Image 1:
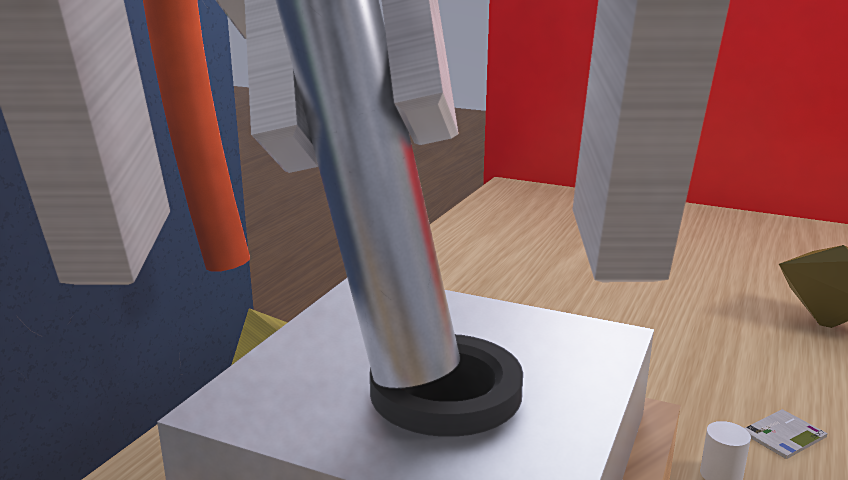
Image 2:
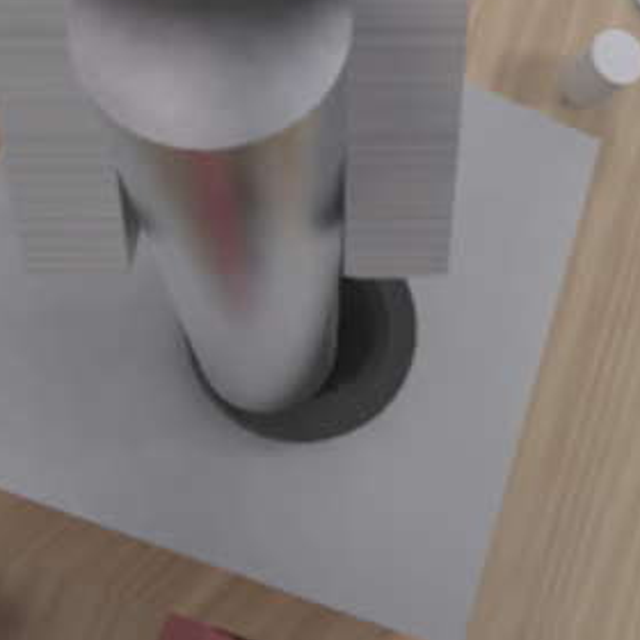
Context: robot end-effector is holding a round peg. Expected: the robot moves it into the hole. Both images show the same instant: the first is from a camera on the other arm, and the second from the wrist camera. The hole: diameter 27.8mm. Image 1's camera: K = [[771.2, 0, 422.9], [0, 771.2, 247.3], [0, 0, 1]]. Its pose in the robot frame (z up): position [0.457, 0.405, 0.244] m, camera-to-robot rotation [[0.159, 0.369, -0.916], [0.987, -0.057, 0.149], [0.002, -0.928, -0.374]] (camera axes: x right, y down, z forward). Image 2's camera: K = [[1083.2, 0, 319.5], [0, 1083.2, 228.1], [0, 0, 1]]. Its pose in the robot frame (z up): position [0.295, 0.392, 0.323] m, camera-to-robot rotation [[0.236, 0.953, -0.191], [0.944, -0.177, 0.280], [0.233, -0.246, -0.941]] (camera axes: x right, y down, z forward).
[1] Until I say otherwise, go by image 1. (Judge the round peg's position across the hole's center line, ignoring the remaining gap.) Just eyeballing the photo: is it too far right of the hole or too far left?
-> It's too far left.
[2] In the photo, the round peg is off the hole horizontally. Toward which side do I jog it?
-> The right side
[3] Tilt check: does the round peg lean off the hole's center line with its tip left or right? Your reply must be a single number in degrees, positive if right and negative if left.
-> 13
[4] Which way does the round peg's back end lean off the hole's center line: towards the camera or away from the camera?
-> Away
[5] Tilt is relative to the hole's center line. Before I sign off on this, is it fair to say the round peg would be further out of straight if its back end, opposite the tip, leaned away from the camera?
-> Yes
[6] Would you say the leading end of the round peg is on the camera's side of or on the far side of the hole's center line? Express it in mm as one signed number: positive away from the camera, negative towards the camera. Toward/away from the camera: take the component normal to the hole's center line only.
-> -4.3
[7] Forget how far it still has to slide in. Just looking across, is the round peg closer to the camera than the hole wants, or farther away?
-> closer
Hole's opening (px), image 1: [446, 370]
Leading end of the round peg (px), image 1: [416, 366]
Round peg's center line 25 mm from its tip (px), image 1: [395, 281]
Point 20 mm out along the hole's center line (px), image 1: [447, 306]
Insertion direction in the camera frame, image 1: [0.00, 0.93, 0.37]
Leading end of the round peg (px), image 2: [267, 344]
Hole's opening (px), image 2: [306, 322]
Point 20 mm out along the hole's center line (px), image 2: [332, 302]
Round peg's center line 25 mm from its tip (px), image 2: [259, 303]
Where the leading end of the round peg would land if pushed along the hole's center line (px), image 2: [263, 347]
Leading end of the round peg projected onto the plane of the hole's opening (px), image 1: [416, 378]
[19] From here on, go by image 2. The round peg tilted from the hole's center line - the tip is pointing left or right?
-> Right
